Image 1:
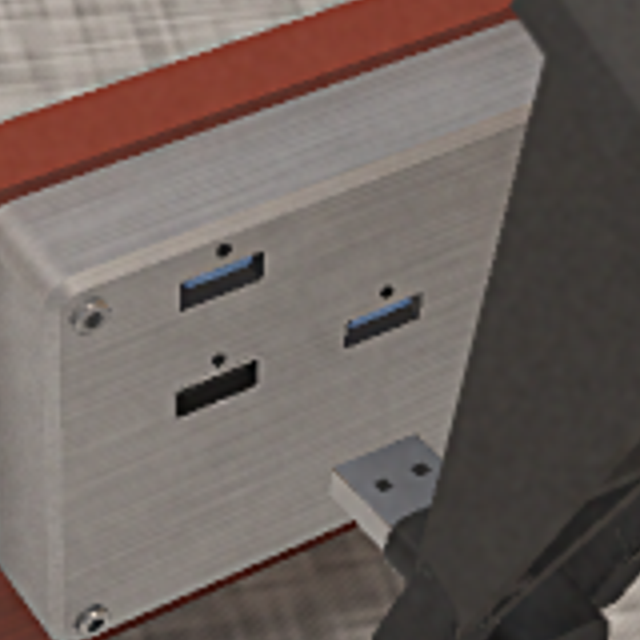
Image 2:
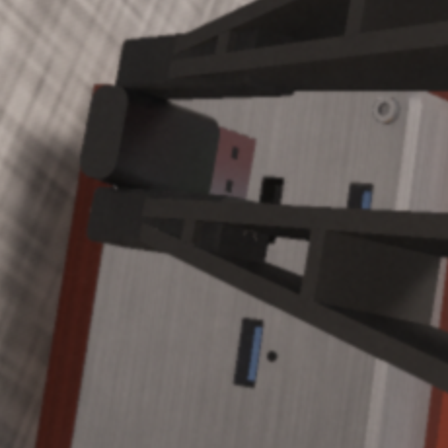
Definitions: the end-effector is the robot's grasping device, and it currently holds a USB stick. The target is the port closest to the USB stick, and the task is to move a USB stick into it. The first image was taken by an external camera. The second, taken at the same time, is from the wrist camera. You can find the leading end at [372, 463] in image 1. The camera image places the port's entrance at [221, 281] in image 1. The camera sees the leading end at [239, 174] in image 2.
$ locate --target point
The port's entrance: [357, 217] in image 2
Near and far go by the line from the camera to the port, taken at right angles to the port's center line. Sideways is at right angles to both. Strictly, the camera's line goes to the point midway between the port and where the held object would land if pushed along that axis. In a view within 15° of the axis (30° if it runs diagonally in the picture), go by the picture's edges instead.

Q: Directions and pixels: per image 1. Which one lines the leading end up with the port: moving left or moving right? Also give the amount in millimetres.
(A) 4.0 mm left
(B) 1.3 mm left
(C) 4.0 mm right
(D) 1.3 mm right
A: D

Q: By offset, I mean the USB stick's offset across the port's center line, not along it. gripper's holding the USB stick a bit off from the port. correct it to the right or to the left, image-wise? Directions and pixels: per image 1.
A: to the right

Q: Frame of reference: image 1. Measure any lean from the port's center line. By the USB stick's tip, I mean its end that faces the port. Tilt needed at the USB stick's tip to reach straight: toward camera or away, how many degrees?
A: Toward, 2°

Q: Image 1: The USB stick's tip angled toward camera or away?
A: away

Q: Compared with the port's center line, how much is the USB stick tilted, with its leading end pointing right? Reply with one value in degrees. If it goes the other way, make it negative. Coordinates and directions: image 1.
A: -2

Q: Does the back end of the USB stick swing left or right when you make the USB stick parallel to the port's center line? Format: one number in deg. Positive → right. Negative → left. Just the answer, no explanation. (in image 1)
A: -2

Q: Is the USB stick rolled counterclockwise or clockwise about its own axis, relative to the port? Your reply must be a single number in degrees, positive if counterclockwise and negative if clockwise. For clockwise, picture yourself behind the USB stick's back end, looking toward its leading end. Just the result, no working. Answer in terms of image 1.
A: -2

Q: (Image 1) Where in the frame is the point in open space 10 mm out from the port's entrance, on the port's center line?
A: [264, 328]

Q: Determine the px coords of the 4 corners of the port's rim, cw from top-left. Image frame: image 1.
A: [179, 283], [264, 250], [262, 279], [178, 312]

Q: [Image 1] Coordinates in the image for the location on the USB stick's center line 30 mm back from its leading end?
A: [528, 622]

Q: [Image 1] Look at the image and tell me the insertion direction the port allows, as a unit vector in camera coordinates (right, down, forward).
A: [-0.53, -0.60, 0.60]

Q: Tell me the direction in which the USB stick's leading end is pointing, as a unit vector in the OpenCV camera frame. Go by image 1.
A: [-0.54, -0.55, 0.63]

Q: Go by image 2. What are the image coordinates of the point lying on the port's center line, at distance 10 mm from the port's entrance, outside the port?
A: [326, 208]

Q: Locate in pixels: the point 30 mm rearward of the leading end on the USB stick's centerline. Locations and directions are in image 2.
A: [128, 138]

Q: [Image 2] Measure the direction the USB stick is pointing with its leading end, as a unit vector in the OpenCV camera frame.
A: [0.63, 0.21, 0.75]

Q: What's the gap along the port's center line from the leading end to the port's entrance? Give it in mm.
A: 35.4 mm

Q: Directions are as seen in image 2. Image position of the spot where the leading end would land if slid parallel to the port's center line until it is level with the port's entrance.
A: [355, 210]

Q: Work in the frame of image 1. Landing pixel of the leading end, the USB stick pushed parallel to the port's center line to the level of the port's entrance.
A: [213, 287]

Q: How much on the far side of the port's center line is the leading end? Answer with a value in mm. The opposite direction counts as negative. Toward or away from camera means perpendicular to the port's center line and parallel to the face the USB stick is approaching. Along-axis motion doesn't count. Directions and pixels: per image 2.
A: 0.8
